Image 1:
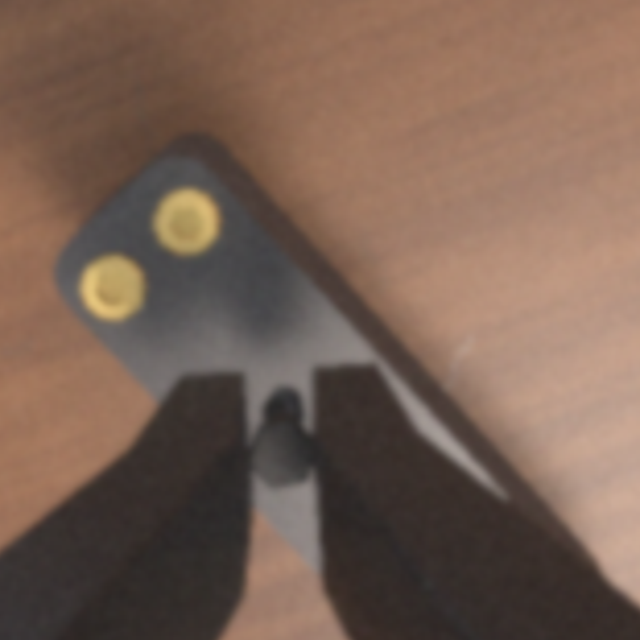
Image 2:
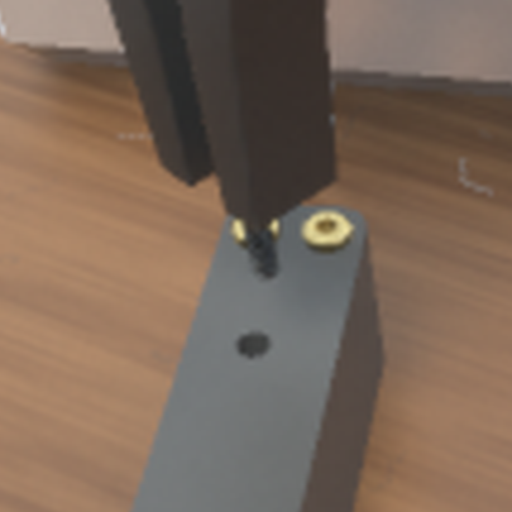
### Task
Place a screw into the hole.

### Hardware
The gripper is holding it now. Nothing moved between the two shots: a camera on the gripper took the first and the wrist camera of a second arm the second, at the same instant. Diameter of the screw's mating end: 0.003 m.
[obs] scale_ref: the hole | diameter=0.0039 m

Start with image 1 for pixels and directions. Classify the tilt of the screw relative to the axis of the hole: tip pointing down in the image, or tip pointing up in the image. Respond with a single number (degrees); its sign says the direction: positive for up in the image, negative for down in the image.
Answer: 0
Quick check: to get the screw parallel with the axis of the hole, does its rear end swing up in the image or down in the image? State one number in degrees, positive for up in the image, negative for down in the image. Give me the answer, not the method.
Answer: 0
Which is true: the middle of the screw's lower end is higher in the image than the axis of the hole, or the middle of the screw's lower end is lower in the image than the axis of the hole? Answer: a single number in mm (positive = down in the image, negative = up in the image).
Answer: -3.3
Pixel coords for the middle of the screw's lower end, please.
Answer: (285, 402)
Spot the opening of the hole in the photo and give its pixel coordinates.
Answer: (283, 413)
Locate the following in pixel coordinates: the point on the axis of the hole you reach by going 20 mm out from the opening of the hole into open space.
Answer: (279, 478)
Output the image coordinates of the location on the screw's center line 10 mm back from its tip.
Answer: (284, 433)
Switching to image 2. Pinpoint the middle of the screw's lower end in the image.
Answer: (266, 271)
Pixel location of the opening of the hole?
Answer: (253, 345)
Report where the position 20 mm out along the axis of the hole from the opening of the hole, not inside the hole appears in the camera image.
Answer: (221, 205)
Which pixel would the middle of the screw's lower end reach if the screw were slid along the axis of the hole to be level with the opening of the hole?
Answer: (279, 331)
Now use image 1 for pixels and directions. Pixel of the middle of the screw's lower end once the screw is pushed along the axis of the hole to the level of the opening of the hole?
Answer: (287, 376)
